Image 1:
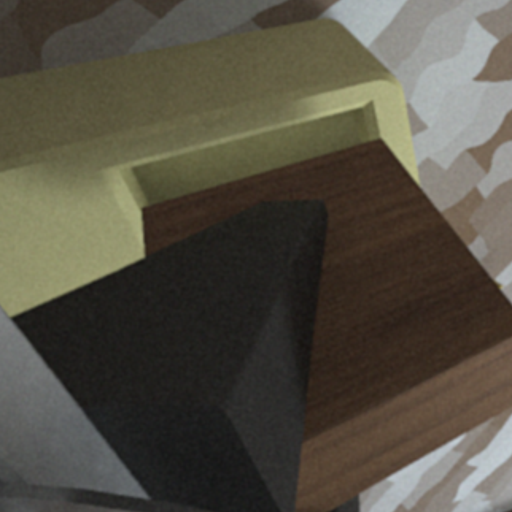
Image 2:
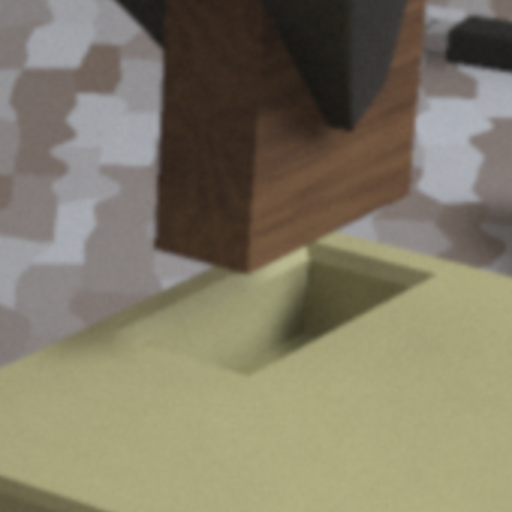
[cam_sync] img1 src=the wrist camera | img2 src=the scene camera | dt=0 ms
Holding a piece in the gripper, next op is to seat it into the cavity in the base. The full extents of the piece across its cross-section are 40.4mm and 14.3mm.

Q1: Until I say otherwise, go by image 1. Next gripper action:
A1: It's lined up and straight, so guide it straight in.
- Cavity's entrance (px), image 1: [266, 177]
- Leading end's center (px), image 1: [282, 200]
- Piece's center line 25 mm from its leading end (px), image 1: [315, 279]
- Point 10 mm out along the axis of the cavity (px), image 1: [276, 201]
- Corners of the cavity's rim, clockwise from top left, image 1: [118, 175], [365, 110], [380, 178], [158, 250]
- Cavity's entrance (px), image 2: [278, 303]
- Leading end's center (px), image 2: [285, 222]
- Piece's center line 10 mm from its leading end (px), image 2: [290, 149]
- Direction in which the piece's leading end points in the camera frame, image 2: [-0.03, 0.89, 0.45]
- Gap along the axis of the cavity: 11.0 mm
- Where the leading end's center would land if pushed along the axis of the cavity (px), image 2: [279, 300]
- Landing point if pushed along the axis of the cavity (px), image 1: [271, 173]
